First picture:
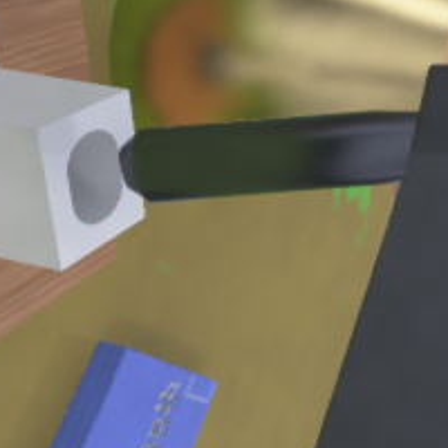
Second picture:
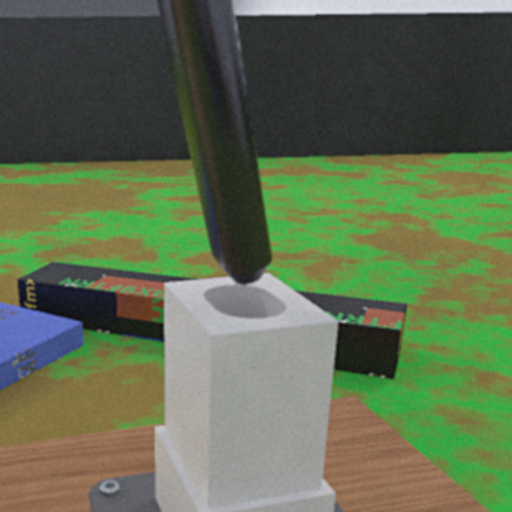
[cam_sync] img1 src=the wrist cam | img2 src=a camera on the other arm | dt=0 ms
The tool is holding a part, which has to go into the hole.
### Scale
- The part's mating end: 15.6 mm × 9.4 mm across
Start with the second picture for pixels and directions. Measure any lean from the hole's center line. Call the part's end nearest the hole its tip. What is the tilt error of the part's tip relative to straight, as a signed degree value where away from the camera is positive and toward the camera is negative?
+14°

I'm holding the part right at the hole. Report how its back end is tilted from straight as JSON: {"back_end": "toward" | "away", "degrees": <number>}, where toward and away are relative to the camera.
{"back_end": "toward", "degrees": 14}

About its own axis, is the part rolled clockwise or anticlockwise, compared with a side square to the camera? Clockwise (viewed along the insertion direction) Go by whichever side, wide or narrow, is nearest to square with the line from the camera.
Anticlockwise

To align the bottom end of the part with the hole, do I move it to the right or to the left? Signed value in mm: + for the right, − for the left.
0.1

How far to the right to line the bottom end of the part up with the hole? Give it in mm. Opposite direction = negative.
0.1

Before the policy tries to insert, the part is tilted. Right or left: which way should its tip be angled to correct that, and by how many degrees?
Left, 11 degrees

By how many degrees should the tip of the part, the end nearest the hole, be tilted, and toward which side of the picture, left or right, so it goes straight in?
11° to the left

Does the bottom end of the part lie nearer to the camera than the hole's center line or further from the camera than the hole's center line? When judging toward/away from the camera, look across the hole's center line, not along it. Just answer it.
Nearer
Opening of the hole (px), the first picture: (96, 177)
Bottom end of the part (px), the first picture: (128, 166)
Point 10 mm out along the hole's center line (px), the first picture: (139, 185)
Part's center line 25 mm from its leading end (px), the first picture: (251, 157)
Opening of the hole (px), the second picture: (243, 300)
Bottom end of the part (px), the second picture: (244, 272)
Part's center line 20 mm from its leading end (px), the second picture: (225, 172)
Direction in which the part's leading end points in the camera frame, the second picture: [0.24, 0.81, 0.54]
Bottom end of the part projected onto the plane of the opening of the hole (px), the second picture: (242, 306)
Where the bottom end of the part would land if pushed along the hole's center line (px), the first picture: (99, 161)
